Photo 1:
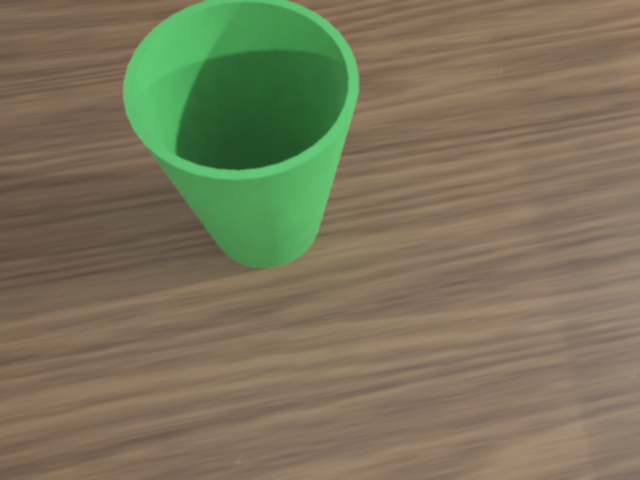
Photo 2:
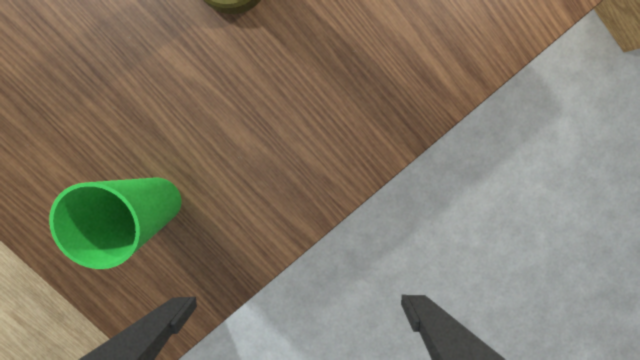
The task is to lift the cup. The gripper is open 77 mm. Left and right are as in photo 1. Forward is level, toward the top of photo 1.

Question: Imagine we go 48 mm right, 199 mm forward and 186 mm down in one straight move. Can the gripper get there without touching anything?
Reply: No
